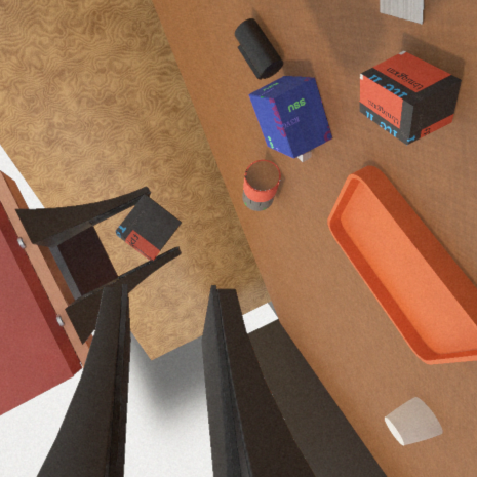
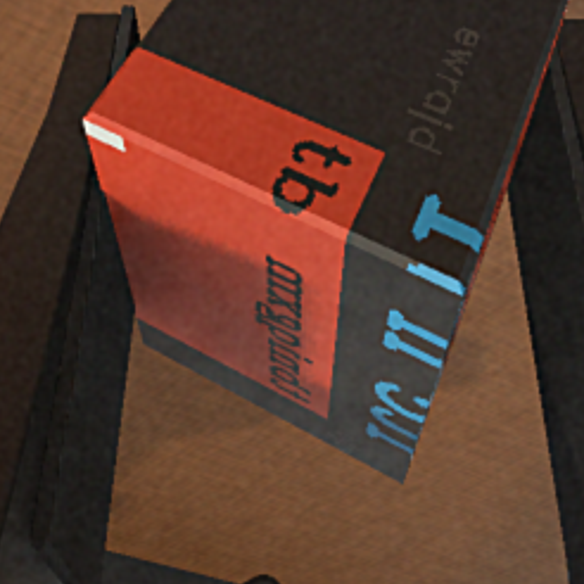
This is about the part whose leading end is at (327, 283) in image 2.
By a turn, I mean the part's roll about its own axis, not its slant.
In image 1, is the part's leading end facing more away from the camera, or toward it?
Toward
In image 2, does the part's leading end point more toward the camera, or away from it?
Away
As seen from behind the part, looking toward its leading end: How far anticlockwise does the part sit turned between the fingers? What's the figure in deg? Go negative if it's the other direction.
-25
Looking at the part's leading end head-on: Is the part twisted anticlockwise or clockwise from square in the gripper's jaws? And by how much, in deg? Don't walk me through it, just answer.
25° anticlockwise
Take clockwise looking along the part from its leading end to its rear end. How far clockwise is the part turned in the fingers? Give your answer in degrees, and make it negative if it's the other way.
-25
